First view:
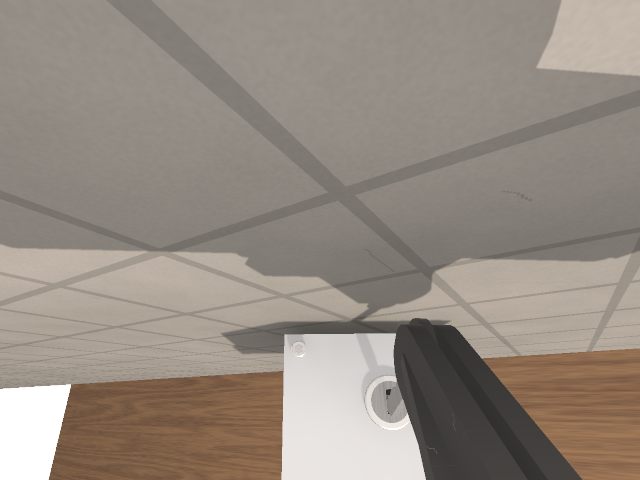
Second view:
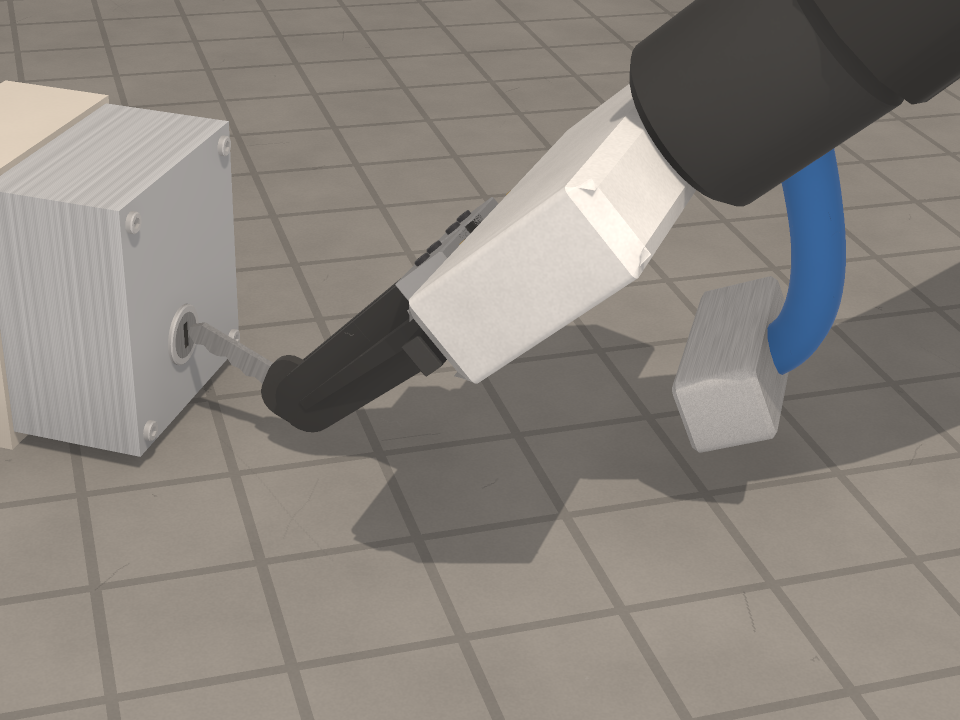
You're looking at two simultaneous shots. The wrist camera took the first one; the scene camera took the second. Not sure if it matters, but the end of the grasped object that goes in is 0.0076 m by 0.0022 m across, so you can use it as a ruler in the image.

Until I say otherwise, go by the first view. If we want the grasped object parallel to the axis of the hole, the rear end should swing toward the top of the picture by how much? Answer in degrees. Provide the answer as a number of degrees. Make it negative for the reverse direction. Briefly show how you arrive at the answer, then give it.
Tip at x=390, y=408
10 mm back along its center line: x=397, y=396
If it were straight, that would be at x=396, y=408
The difference has a component of 12.4 px toward the top of the picture
At about 3.4 px/mm, that's 12.4 / 3.4 = 3.6 mm
Its rear end leans asin(3.6 / 10) = 21° that way, so its tip points toward the bottom of the picture
Answer: -21

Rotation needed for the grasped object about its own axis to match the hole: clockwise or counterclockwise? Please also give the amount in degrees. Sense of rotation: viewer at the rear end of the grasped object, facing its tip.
0°

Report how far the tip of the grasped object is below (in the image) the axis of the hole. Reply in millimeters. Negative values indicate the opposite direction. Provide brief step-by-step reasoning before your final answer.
Tip at x=390, y=408, hole at x=390, y=401
Gap along the axis ≈ 1.5 mm
Pushed straight in, it lands at x=389, y=408
Its miss has a component of 6.7 px toward the bottom of the picture
Scale that way ≈ 3.14 px/mm
Offset = 6.7 / 3.14 = 2.1 mm
Answer: 2.1

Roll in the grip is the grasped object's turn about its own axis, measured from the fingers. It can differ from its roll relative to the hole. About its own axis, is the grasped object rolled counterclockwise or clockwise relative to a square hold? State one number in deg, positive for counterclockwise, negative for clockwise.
0
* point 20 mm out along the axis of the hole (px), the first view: x=404, y=401
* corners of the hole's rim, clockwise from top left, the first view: x=385, y=389, x=392, y=389, x=395, y=413, x=387, y=414
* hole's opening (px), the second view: x=186, y=335
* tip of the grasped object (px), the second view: x=191, y=328
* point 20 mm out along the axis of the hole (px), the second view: x=250, y=346
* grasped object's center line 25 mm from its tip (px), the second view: x=264, y=372
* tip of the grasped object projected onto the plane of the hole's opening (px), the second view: x=186, y=327

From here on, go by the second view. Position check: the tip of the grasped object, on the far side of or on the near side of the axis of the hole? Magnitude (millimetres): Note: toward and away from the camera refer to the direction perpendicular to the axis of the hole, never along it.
near side, 0.7 mm

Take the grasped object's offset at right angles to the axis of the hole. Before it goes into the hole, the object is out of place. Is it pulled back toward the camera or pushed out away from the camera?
Pulled back

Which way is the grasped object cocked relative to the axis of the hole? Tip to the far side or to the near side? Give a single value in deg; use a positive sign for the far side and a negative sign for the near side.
-8

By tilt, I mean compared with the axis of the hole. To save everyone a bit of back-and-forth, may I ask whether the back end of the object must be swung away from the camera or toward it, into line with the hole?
Toward
